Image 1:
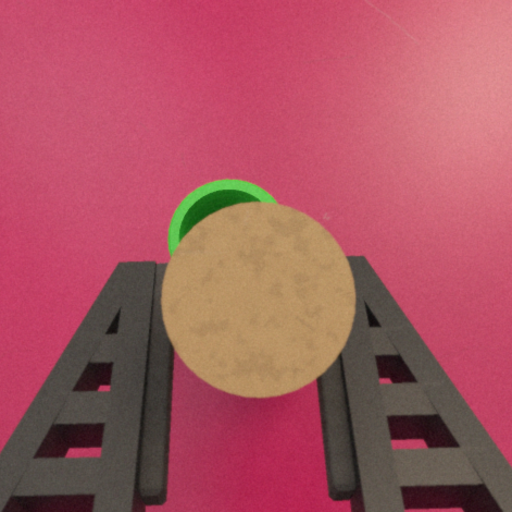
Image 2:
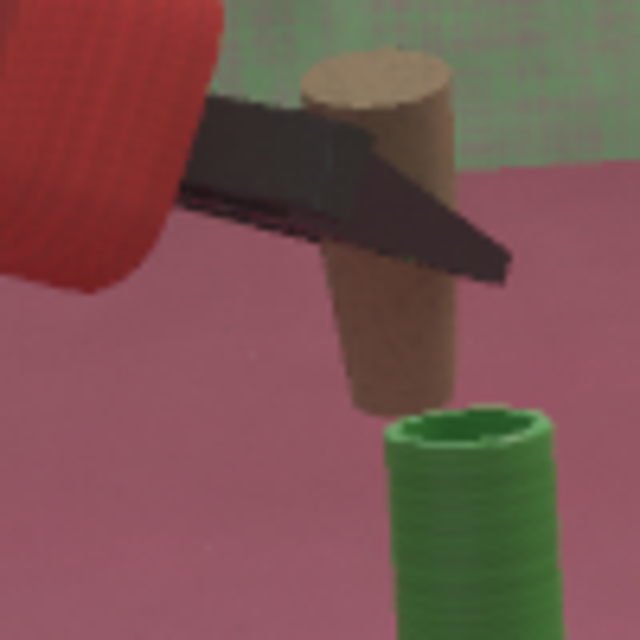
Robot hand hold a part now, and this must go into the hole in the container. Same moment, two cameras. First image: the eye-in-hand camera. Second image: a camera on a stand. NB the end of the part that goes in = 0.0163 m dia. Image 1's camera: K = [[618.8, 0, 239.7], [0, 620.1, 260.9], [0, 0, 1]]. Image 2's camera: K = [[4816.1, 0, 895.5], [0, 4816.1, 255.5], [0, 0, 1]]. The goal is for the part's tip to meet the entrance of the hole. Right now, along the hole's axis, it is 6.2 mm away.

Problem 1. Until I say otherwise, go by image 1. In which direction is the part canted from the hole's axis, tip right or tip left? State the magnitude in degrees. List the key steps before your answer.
Tip at [231, 296]
30 mm back along its center line: [248, 298]
If it were straight, that would be at [203, 247]
The difference has a component of 44.8 px right
At about 9.38 px/mm, that's 44.8 / 9.38 = 4.8 mm
Its rear end leans asin(4.8 / 30) = 9° that way, so its tip points left
=> 9 degrees left

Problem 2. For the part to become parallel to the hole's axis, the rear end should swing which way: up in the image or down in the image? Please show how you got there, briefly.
Tip at [231, 296]
30 mm back along its center line: [248, 298]
If it were straight, that would be at [203, 247]
The difference has a component of 49.3 px down in the image
At about 9.24 px/mm, that's 49.3 / 9.24 = 5.3 mm
Its rear end leans asin(5.3 / 30) = 10° that way, so its tip points up in the image
=> Up

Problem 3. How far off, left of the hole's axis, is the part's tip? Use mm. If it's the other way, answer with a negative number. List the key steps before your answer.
Tip at [231, 296], hole at [227, 235]
Gap along the axis ≈ 6.2 mm
Pushed straight in, it lands at [235, 303]
Its miss has a component of 7.9 px right
Scale that way ≈ 6.01 px/mm
Offset = 7.9 / 6.01 = 1.3 mm
=> -1.3

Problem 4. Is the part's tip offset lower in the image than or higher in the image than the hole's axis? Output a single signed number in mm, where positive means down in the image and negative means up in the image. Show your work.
Tip at [231, 296], hole at [227, 235]
Gap along the axis ≈ 6.2 mm
Pushed straight in, it lands at [235, 303]
Its miss has a component of 67.3 px down in the image
Scale that way ≈ 5.91 px/mm
Offset = 67.3 / 5.91 = 11.4 mm
=> 11.4

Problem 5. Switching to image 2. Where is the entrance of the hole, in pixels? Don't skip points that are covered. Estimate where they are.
[468, 425]

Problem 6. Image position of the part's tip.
[403, 395]

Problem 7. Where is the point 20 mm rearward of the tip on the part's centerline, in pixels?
[389, 241]

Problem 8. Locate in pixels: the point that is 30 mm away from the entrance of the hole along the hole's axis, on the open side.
[452, 180]

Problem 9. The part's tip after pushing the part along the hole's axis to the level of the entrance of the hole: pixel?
[407, 445]
